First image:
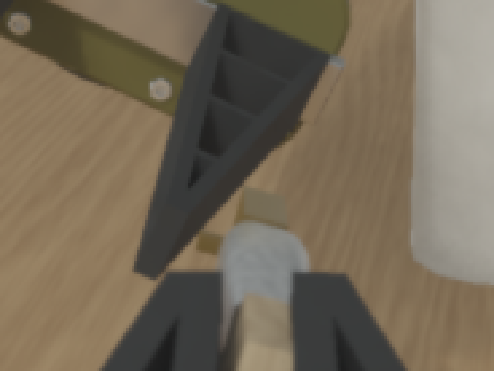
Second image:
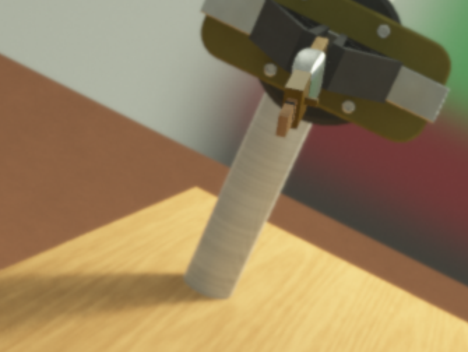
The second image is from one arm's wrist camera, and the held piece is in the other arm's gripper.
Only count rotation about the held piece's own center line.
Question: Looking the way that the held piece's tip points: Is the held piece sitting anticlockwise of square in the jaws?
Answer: No
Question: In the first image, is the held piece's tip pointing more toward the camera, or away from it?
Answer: Away
